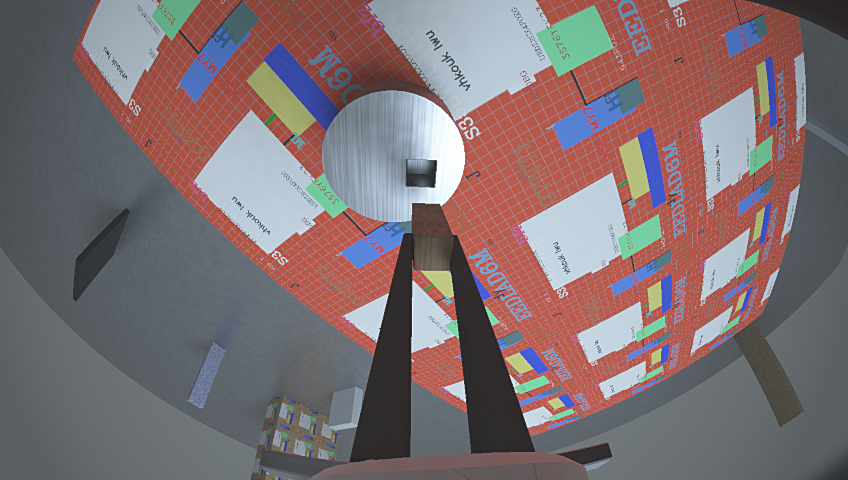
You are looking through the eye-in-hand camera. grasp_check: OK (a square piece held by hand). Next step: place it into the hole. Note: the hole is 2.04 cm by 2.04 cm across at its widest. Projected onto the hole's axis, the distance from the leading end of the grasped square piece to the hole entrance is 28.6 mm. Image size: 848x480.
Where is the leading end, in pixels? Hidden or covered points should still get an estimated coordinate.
(425, 216)

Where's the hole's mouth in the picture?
(421, 173)

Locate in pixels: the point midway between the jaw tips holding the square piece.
(430, 238)

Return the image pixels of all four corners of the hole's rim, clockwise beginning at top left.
(407, 159), (436, 161), (434, 187), (406, 186)

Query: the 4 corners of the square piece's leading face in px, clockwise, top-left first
(413, 203), (438, 204), (437, 228), (412, 228)

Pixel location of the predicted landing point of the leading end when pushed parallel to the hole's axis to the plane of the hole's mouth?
(424, 195)

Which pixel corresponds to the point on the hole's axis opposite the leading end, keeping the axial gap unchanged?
(421, 192)

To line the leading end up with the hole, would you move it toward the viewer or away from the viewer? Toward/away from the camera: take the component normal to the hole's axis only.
toward

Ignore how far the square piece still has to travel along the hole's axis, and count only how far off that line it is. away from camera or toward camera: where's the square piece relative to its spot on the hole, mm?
away from camera, 17.5 mm

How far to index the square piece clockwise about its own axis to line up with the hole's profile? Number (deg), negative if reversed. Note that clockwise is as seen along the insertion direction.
+0.4

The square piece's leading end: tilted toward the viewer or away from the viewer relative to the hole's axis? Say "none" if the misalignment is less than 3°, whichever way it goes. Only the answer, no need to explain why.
away

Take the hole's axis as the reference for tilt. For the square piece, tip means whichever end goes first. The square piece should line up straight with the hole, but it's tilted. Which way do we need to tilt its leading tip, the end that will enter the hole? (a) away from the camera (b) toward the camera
b

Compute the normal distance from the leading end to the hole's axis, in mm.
17.6
